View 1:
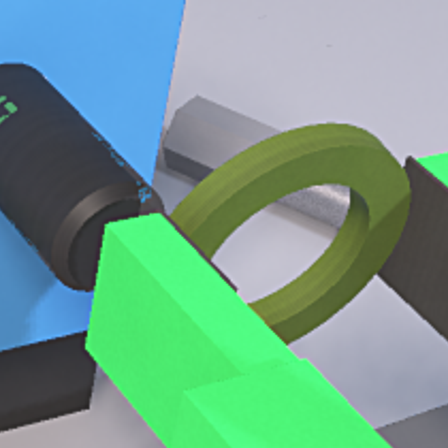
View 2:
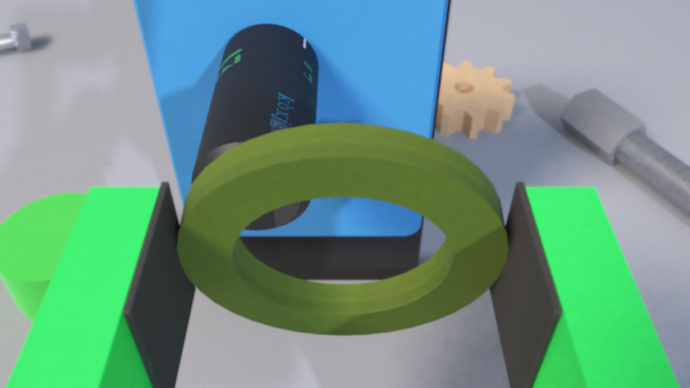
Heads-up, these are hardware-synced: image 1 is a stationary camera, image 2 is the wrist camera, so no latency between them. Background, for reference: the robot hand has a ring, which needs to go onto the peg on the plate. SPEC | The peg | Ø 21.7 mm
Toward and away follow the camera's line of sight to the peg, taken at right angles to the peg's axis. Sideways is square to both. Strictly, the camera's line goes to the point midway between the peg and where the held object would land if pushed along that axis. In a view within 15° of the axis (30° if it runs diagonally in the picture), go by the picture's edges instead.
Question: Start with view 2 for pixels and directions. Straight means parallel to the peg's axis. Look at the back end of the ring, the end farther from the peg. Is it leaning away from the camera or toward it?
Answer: Away

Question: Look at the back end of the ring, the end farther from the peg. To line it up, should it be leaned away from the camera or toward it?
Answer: Toward it

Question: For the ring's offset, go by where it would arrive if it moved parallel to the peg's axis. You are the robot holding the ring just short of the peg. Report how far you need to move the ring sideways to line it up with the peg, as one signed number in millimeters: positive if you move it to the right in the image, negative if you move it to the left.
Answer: -15.1 mm

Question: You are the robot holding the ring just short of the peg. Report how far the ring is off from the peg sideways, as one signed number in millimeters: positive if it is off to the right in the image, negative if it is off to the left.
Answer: +15.1 mm

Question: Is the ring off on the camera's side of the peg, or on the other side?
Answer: the camera's side

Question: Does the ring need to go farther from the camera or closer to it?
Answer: Farther from the camera, by 11.2 mm.
